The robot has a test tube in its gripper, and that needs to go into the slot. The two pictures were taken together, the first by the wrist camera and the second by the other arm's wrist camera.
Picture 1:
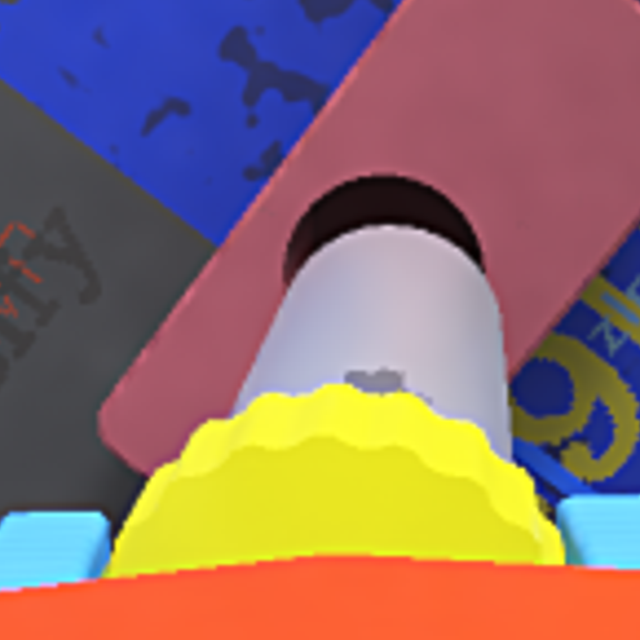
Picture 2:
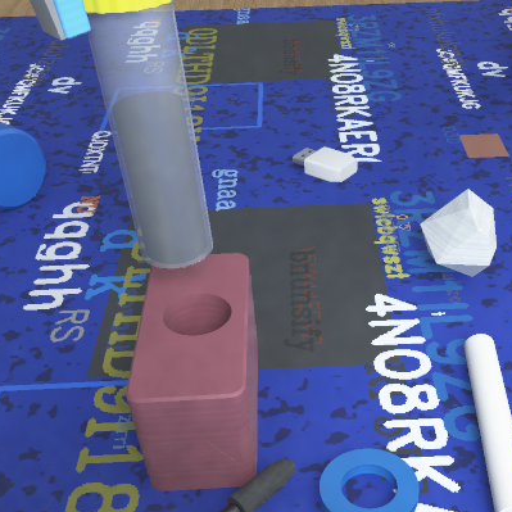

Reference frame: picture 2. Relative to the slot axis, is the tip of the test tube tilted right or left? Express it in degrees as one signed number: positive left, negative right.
-1

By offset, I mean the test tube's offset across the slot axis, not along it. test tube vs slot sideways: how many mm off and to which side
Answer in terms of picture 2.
2.9 mm, left

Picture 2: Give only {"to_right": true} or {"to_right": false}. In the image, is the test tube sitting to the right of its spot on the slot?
{"to_right": false}

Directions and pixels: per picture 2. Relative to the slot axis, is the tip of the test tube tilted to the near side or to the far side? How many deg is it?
near side, 2°

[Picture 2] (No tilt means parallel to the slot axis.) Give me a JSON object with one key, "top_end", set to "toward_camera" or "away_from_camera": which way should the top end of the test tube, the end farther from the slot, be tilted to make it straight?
{"top_end": "toward_camera"}

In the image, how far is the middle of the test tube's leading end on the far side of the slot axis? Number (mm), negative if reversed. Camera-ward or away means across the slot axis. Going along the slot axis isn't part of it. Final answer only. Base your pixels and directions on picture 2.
0.9
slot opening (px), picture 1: (383, 275)
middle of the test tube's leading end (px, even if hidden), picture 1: (390, 334)
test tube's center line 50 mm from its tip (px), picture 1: (366, 467)
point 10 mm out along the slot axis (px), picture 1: (379, 289)
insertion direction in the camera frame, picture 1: [0.09, -0.25, 0.97]
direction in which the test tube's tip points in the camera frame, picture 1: [0.08, -0.28, 0.96]
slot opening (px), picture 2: (197, 313)
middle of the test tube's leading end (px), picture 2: (177, 251)
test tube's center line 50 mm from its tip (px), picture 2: (148, 109)
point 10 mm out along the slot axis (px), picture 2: (193, 292)
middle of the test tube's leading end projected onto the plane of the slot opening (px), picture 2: (189, 313)
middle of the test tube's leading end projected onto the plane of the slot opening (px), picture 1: (400, 292)

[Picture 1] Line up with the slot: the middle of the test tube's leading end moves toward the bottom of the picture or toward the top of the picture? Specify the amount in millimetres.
up, 2.2 mm
